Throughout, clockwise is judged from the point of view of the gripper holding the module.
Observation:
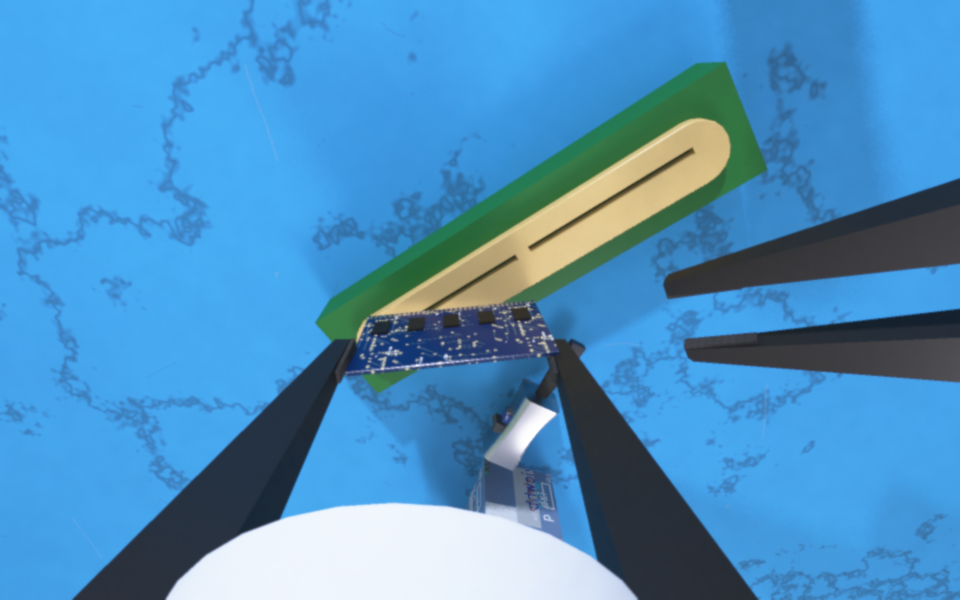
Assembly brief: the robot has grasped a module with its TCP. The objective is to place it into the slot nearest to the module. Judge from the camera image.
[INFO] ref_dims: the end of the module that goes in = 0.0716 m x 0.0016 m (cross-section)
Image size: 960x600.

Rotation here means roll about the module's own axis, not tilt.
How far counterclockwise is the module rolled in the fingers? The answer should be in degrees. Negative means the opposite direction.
+5
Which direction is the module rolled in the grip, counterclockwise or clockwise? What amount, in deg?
counterclockwise, 5 deg
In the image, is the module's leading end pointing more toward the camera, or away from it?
away
